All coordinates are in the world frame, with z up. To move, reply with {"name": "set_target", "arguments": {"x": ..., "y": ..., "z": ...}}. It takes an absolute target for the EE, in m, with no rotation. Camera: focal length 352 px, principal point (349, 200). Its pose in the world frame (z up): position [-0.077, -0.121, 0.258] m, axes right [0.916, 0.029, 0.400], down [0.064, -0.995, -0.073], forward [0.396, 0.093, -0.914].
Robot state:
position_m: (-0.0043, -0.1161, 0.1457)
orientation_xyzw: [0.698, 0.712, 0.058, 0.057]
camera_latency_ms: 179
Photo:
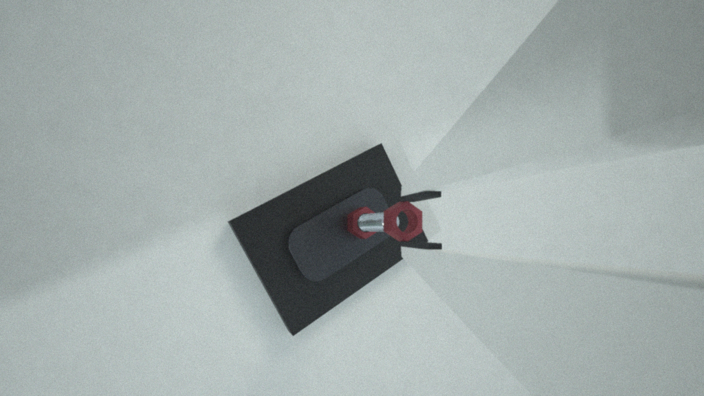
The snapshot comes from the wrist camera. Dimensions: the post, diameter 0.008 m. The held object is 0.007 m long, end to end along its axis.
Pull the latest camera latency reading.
179 ms

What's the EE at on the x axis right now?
-0.0043

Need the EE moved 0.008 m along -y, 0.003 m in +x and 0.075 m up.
{"name": "set_target", "arguments": {"x": -0.0013, "y": -0.1241, "z": 0.2207}}
